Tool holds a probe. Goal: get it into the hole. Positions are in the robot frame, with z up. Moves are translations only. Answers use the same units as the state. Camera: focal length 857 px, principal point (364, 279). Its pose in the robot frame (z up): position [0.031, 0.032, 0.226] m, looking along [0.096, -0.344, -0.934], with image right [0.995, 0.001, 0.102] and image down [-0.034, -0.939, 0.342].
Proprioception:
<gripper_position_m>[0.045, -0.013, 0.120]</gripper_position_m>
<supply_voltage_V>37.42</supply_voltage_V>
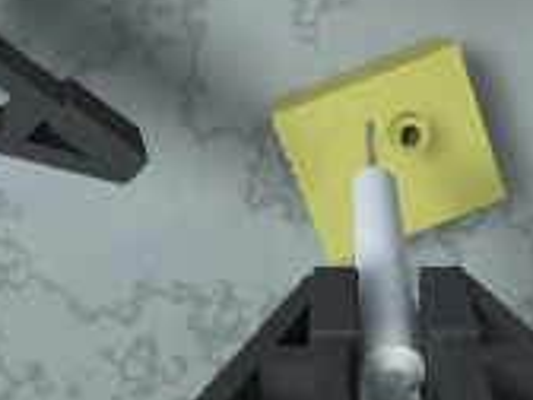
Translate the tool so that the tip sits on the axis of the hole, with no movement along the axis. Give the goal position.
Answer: [0.056, -0.019, 0.120]
